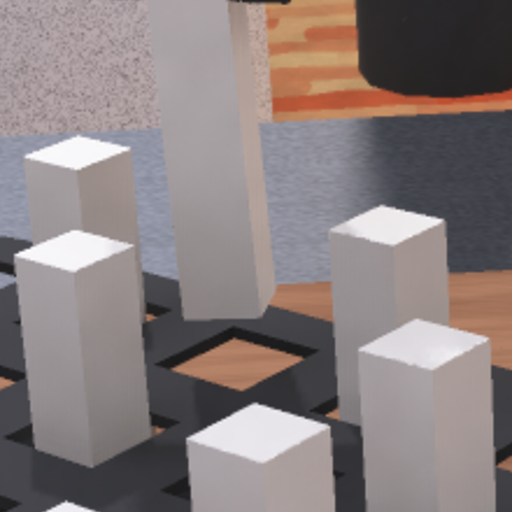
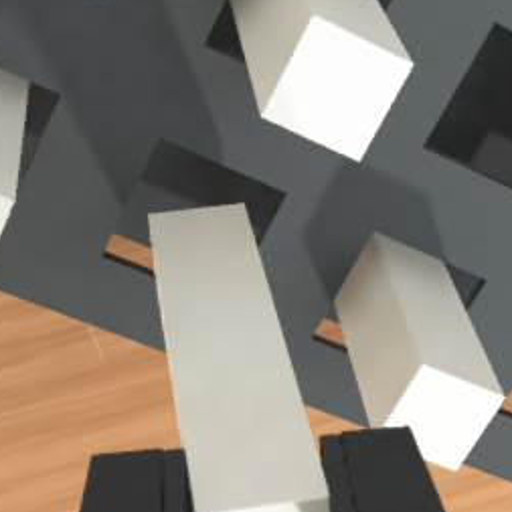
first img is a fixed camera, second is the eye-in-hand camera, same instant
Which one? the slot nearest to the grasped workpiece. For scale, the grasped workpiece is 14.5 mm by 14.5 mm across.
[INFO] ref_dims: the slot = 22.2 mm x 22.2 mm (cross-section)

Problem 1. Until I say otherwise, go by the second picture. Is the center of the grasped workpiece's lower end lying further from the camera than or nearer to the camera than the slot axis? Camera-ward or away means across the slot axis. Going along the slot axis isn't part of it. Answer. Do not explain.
nearer

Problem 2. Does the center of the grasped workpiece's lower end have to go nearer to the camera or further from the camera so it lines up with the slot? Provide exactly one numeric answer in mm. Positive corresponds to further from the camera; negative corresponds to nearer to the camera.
+0.7

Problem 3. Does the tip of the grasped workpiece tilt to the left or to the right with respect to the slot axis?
left

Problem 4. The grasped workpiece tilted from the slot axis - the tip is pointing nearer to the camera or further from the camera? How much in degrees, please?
nearer, 1°

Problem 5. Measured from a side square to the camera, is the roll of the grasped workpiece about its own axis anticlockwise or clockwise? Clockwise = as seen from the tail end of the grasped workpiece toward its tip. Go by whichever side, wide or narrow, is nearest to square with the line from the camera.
clockwise

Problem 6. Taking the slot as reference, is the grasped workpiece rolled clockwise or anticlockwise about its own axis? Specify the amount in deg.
anticlockwise, 31°

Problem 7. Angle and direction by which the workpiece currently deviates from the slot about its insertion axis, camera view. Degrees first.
31° counterclockwise
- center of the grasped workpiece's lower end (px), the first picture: (230, 305)
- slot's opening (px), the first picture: (237, 357)
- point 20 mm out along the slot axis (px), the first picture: (229, 258)
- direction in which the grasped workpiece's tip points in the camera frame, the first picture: [0.07, 0.94, 0.34]
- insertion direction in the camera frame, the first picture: [0.04, 0.93, 0.36]
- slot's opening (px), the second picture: (194, 225)
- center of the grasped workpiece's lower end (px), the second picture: (200, 251)
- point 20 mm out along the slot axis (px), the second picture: (202, 283)
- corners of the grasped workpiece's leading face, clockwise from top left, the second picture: (147, 213), (244, 202), (251, 286), (158, 298)
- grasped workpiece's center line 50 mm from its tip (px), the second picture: (241, 438)
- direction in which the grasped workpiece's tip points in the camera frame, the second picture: [-0.18, -0.56, 0.81]
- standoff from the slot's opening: 10.8 mm
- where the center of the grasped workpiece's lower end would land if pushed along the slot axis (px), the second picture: (196, 220)
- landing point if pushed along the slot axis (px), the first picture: (234, 359)

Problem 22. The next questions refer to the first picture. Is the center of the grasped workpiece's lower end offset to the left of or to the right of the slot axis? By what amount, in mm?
left, 0.6 mm

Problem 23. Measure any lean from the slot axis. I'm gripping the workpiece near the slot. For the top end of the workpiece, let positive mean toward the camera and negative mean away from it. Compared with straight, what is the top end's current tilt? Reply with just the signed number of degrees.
-2

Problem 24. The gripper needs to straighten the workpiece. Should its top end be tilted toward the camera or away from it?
toward
